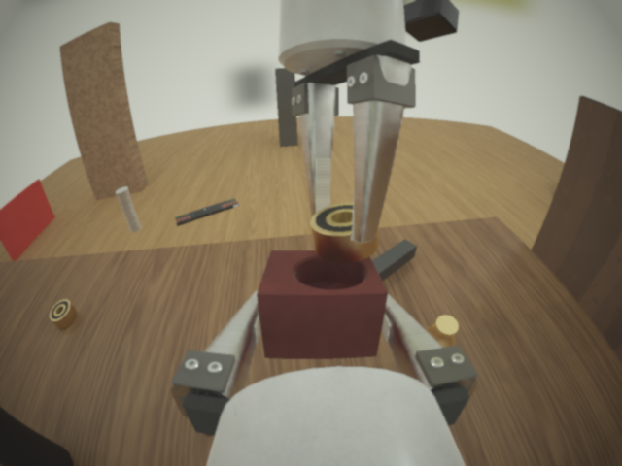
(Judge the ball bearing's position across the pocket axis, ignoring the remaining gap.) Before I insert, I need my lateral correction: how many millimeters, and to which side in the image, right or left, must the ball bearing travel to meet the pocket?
8.0 mm, left

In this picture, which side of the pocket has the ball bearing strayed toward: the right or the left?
It has strayed toward the right.

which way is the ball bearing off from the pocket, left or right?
right

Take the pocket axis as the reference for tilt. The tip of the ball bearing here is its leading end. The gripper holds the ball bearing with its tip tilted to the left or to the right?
The tip is tilted to the right.

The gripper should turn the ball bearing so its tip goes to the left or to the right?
So the tip goes to the left.

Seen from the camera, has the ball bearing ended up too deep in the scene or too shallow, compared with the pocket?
Too deep

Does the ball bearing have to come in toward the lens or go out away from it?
in

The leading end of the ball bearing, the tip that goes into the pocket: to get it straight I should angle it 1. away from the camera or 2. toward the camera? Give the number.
2

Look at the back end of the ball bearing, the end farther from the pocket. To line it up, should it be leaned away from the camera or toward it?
Away

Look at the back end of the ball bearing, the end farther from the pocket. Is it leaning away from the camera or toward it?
Toward it
